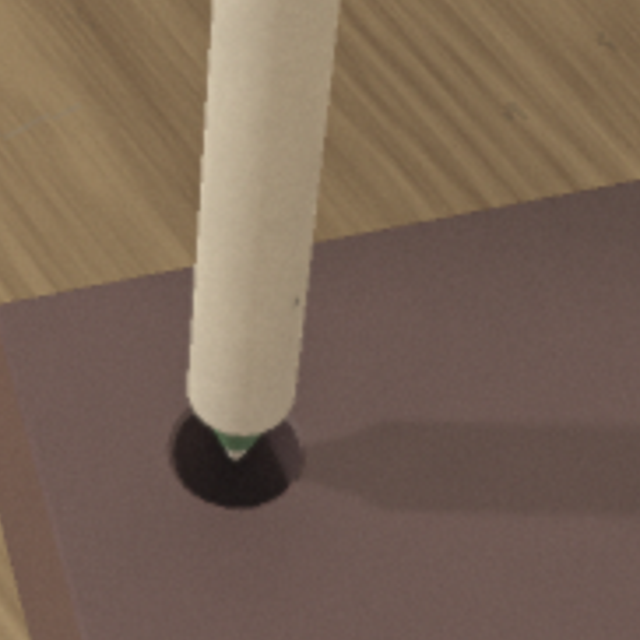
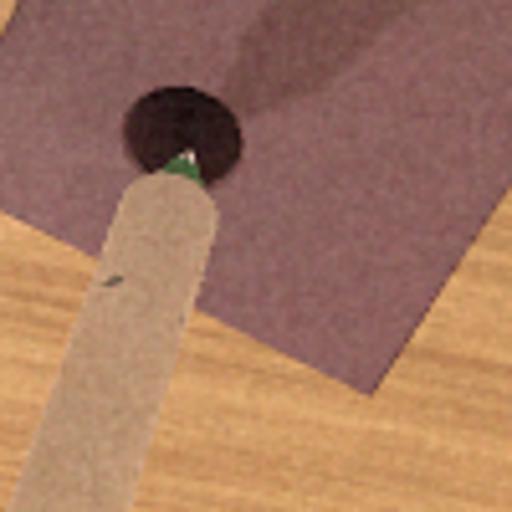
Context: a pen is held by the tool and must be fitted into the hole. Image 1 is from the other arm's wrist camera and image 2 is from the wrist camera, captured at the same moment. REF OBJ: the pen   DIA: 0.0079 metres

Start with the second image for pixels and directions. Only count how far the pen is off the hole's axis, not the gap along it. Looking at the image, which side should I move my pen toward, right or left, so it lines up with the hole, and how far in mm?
Left, 1 mm
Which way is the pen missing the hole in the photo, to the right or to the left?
It's missing it to the right.
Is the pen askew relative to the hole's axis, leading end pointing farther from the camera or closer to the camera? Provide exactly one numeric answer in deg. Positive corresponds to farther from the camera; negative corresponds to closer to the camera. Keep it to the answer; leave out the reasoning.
0
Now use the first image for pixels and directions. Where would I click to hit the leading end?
x=235, y=455
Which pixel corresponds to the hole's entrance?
x=237, y=450
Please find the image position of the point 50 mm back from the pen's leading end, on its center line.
x=271, y=58
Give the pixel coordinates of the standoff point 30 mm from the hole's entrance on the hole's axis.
x=257, y=229
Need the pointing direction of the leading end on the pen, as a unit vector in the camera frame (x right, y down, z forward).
[0.01, 0.52, 0.86]
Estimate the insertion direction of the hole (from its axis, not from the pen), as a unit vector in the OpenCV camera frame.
[0.01, 0.52, 0.86]
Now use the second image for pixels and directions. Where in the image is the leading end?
x=188, y=154
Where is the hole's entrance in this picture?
x=182, y=139
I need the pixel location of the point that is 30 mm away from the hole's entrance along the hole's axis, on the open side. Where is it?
x=112, y=343
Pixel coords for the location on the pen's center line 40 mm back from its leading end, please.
x=91, y=442
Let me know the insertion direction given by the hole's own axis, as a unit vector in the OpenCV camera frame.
[0.33, -0.44, 0.84]
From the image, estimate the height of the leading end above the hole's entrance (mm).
1 mm
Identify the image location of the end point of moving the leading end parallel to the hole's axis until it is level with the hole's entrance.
x=191, y=148
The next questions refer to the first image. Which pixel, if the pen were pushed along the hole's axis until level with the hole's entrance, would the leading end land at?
x=235, y=461
